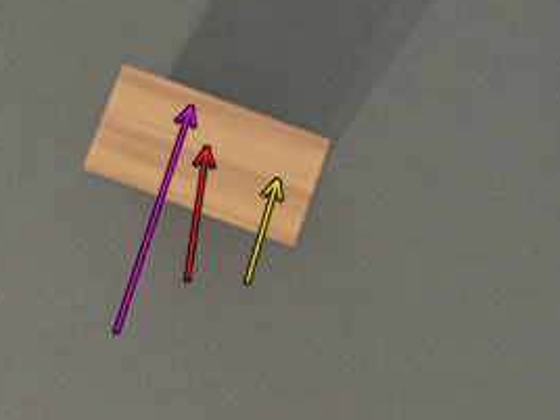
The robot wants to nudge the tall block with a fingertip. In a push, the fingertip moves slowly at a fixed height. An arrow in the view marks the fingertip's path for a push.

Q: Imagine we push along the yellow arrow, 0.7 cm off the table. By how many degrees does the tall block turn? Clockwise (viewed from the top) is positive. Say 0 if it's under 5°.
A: -20
